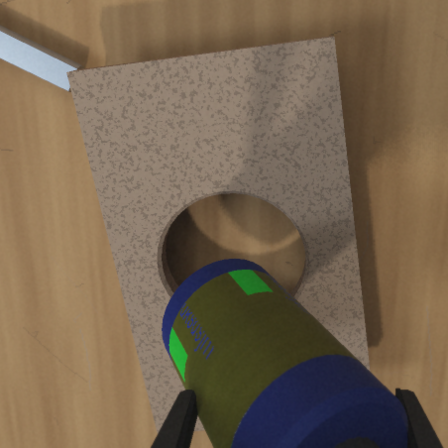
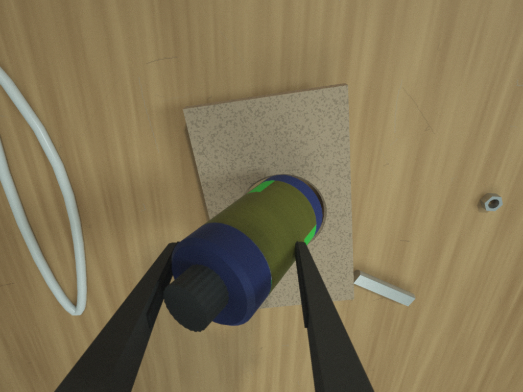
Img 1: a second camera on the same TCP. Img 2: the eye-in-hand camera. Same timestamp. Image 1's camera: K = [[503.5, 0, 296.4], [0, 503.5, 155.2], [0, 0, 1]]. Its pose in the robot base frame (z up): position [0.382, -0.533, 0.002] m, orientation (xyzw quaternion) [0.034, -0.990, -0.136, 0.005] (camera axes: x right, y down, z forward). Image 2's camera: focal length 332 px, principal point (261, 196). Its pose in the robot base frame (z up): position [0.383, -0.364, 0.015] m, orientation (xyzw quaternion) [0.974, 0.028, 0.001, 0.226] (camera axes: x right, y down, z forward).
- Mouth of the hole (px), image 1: (233, 263)
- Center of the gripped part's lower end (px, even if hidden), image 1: (220, 312)
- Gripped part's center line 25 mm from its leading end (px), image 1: (254, 358)
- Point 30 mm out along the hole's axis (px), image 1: (219, 316)
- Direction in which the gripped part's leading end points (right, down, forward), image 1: [-0.49, -0.23, 0.84]
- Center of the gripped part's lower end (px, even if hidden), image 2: (289, 207)
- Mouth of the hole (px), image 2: (281, 215)
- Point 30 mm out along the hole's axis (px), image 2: (284, 246)
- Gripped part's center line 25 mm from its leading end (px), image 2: (265, 231)
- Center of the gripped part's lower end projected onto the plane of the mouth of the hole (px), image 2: (287, 197)
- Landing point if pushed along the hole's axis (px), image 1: (225, 292)
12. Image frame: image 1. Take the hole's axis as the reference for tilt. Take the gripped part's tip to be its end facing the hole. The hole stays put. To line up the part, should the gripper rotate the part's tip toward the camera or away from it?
Rotate the tip 8.5° toward the camera.
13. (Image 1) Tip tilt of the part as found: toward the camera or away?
As found, the tip is tilted 8.5° away from the camera.
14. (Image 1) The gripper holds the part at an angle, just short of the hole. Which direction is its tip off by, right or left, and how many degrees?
Left, 28.1 degrees
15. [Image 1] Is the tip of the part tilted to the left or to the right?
The tip is tilted to the left.
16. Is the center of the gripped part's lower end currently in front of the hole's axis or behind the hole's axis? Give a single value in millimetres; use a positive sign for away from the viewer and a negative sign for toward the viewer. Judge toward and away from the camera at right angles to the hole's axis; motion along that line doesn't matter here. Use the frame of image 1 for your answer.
11.2
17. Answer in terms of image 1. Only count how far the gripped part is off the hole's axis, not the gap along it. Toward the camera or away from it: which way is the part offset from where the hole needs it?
Away
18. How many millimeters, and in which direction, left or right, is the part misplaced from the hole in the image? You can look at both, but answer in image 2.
4.2 mm, right
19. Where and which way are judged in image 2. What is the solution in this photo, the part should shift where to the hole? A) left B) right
A
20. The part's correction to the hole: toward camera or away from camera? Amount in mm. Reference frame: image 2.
Away from camera, 10.4 mm.
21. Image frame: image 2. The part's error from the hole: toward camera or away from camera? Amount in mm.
Toward camera, 10.4 mm.
